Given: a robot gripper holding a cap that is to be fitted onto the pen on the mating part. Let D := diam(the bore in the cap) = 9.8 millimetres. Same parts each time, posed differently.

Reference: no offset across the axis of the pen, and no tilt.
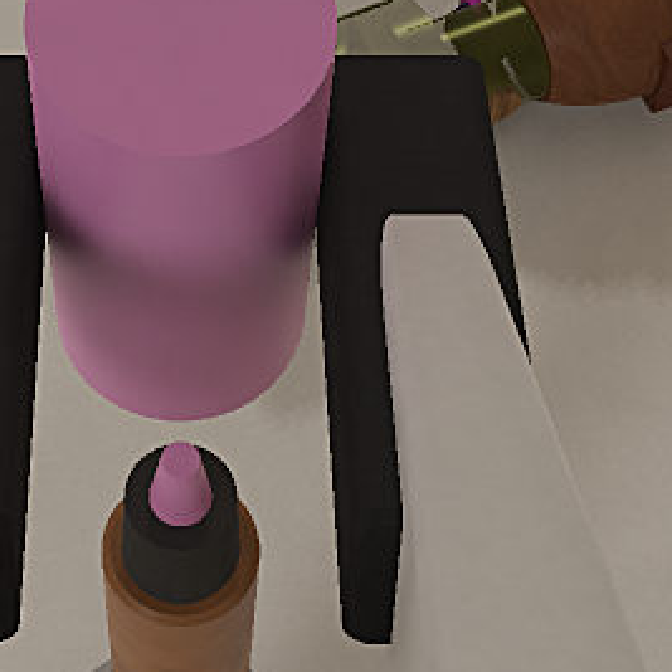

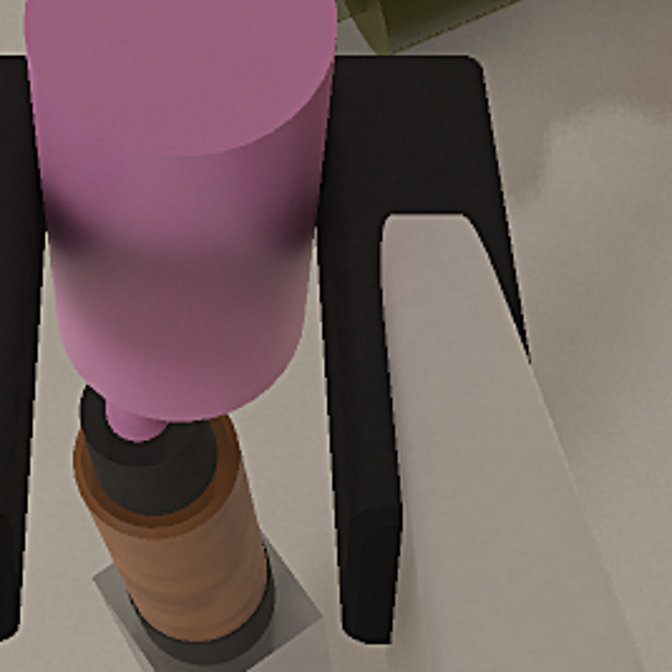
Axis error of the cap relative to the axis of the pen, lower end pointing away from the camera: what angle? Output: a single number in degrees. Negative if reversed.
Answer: -3.3
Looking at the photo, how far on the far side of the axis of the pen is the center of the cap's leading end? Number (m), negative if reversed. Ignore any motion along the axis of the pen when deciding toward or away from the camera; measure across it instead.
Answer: -0.0013
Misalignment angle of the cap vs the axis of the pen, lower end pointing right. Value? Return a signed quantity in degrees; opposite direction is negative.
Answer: -6.5
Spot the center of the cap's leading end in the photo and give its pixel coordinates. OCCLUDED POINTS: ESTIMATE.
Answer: [180, 308]
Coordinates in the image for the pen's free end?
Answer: [126, 375]
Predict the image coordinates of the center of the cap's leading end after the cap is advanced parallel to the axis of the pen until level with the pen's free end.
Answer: [198, 374]

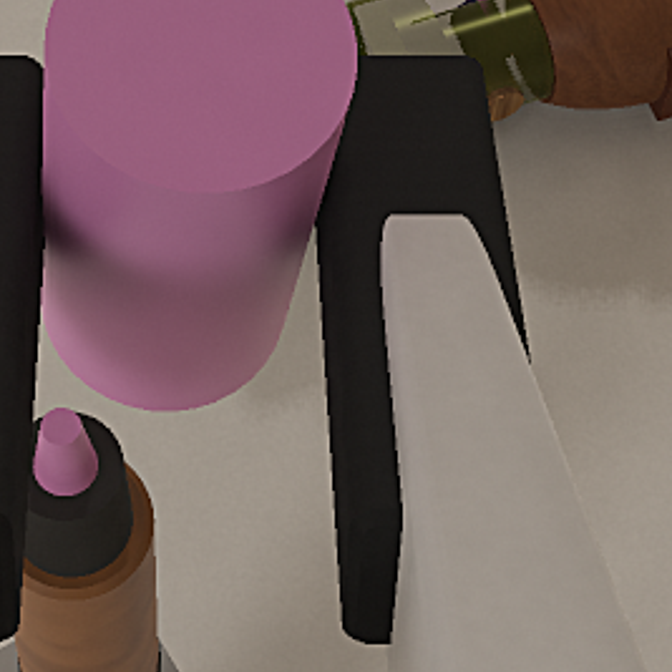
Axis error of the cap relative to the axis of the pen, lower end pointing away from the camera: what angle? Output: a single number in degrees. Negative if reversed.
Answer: 4.5
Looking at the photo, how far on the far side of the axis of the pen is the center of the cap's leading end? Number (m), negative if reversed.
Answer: 0.0002
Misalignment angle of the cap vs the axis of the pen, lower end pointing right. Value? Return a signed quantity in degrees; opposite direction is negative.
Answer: -3.3
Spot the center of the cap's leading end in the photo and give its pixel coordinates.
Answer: [163, 295]
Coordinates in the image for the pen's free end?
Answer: [60, 426]
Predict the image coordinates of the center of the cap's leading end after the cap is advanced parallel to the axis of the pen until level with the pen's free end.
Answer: [165, 416]

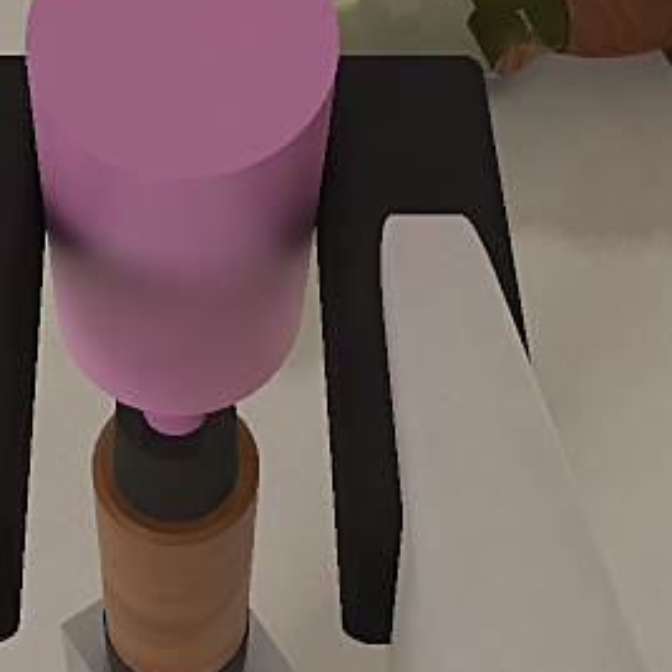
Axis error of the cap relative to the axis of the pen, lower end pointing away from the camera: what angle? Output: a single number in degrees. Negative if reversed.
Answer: 2.6
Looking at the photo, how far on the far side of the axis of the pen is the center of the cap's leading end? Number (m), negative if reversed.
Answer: -0.0013
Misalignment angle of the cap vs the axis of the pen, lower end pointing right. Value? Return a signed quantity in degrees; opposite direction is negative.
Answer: -0.3
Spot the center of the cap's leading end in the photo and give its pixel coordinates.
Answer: [179, 300]
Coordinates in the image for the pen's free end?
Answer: [175, 361]
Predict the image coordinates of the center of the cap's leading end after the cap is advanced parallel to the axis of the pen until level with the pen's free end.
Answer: [179, 382]

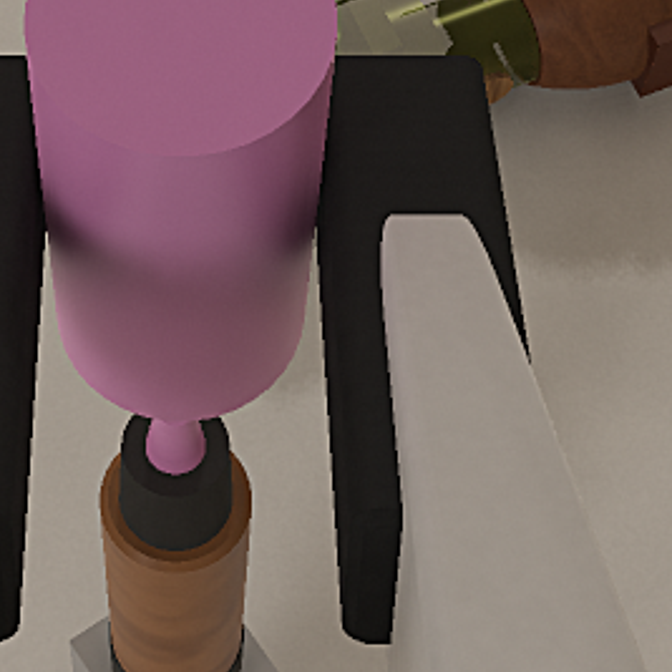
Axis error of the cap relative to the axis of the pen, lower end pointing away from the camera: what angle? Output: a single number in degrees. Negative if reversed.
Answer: 0.0
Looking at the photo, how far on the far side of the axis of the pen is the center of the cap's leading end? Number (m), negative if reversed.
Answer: -0.0053
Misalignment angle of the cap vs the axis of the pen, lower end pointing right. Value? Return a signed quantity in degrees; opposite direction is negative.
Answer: 0.0
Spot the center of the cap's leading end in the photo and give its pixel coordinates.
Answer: [180, 308]
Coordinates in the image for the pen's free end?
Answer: [175, 408]
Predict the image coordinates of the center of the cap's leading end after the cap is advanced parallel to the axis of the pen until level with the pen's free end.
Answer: [180, 484]

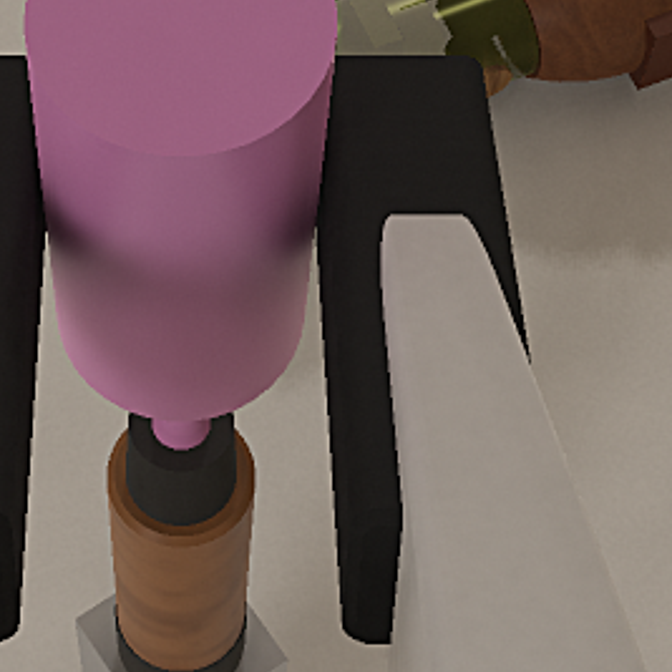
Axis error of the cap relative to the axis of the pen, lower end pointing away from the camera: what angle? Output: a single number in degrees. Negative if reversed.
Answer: 0.0
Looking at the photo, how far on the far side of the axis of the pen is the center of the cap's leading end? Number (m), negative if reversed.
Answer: -0.0081
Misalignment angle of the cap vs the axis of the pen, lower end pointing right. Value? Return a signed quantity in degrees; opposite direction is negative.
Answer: 0.0
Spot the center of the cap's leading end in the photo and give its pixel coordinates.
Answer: [180, 308]
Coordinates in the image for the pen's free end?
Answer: [181, 384]
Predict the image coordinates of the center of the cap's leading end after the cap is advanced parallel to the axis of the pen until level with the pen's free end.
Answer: [180, 498]

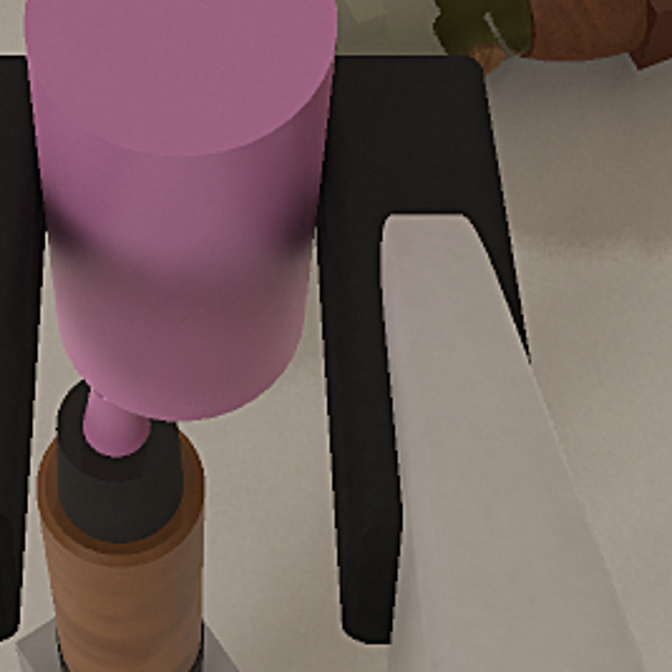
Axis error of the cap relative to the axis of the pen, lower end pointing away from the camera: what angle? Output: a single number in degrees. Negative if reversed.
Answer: 0.0
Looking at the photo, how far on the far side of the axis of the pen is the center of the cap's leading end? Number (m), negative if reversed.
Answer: -0.0005
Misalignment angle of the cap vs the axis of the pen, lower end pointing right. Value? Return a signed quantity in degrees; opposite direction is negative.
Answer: 0.0
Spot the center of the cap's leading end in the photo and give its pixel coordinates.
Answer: [180, 308]
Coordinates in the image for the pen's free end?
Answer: [113, 382]
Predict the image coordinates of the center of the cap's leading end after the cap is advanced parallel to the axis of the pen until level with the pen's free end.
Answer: [180, 387]

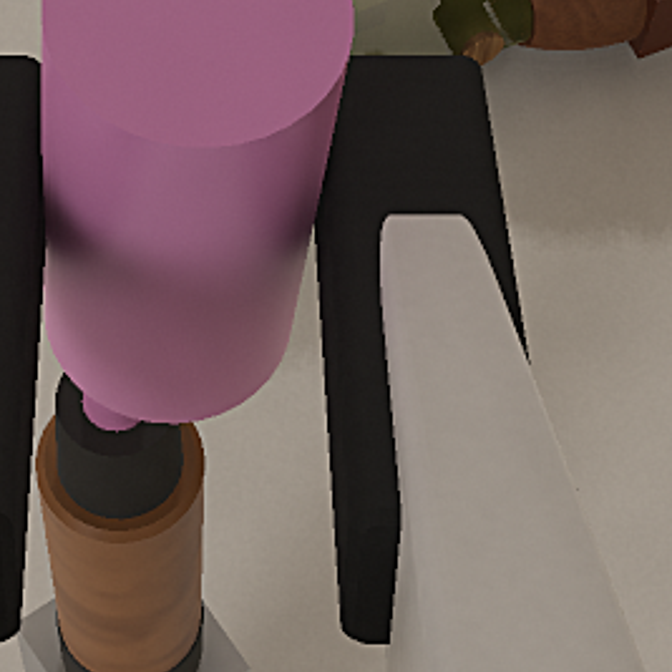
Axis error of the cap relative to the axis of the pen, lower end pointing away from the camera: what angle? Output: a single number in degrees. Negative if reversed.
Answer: -0.9
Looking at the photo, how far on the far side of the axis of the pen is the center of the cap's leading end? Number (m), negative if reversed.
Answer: -0.0021
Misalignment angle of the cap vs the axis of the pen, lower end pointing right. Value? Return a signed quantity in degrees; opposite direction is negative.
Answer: -2.8
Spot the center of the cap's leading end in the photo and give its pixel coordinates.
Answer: [168, 311]
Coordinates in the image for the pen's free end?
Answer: [113, 355]
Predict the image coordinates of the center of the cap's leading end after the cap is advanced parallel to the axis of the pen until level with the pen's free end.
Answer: [169, 386]
